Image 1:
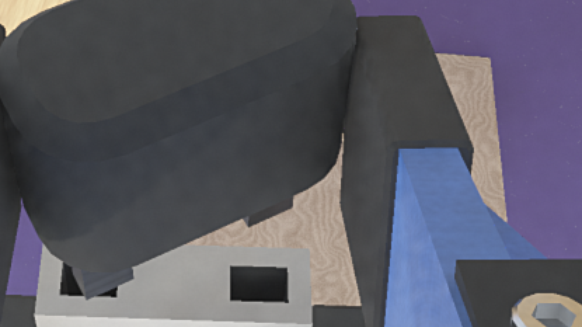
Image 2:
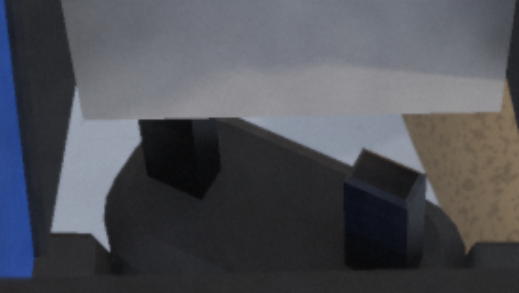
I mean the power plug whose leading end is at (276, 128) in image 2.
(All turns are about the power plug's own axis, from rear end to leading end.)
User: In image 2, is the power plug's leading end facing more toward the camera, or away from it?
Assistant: toward
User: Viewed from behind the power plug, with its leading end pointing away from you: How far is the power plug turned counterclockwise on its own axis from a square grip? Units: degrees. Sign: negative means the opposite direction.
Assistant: 26
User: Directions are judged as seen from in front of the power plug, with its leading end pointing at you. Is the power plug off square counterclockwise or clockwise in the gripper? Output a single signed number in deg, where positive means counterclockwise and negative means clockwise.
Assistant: -26
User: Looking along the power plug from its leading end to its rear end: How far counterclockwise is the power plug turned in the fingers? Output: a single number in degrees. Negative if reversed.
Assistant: -26
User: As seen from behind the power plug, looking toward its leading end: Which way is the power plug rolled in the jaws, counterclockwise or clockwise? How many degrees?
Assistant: counterclockwise, 26 degrees
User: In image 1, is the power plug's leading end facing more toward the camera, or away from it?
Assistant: away
